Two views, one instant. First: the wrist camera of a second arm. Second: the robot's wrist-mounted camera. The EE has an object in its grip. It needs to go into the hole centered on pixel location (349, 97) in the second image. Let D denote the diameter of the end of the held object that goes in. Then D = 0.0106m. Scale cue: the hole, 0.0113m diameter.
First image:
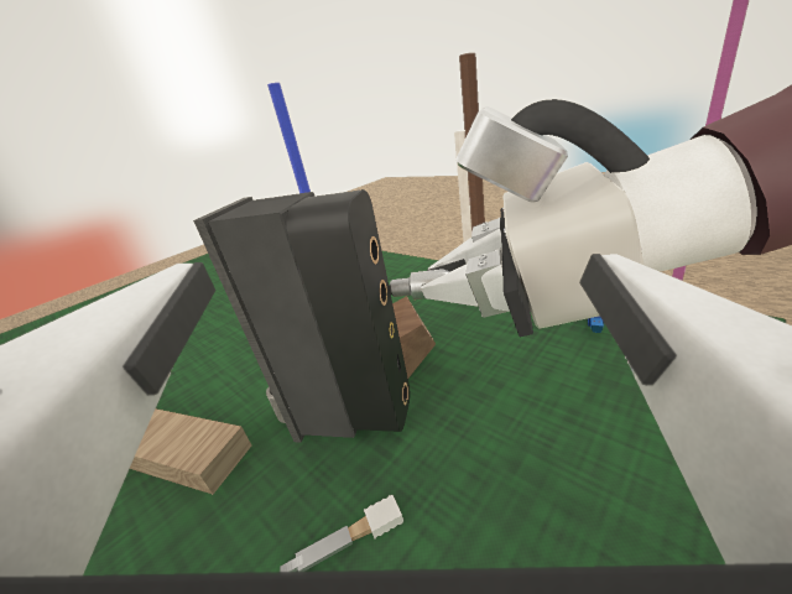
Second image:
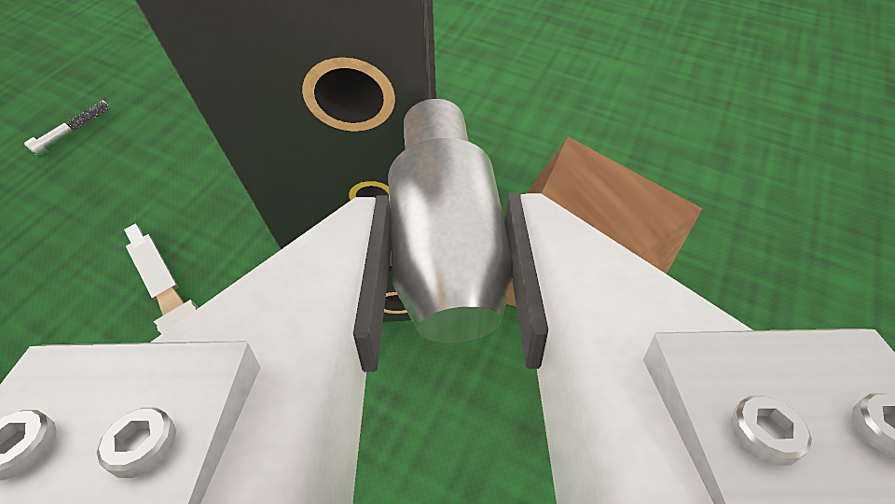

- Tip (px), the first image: [390, 288]
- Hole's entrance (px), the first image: [383, 292]
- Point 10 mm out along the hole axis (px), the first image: [400, 291]
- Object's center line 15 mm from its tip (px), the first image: [414, 286]
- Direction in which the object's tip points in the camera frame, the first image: [-0.97, 0.10, 0.23]
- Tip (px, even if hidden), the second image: [433, 117]
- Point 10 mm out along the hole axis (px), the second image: [345, 140]
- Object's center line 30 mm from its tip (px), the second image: [451, 262]
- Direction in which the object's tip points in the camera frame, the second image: [-0.10, -0.82, 0.56]
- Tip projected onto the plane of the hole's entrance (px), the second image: [433, 116]
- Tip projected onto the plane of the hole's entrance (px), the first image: [390, 288]

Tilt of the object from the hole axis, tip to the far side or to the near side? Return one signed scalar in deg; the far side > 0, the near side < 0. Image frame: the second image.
+2

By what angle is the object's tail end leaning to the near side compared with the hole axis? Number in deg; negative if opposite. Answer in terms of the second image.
+2

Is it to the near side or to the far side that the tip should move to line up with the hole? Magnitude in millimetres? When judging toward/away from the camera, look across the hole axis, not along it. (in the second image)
Near side, 3.2 mm

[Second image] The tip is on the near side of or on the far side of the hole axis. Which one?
Far side

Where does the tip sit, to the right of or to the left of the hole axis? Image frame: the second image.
Right

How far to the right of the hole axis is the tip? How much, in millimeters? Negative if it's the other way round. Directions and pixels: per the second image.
+14.2

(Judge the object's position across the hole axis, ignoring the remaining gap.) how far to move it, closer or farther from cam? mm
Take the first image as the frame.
closer, 14.4 mm
